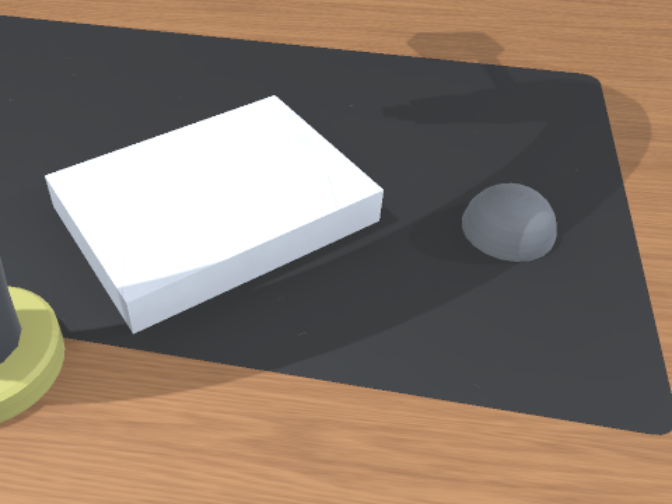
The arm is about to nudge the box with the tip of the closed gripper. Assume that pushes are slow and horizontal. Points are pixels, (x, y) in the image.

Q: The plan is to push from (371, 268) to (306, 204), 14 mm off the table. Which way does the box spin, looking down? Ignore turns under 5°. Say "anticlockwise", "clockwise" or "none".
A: anticlockwise
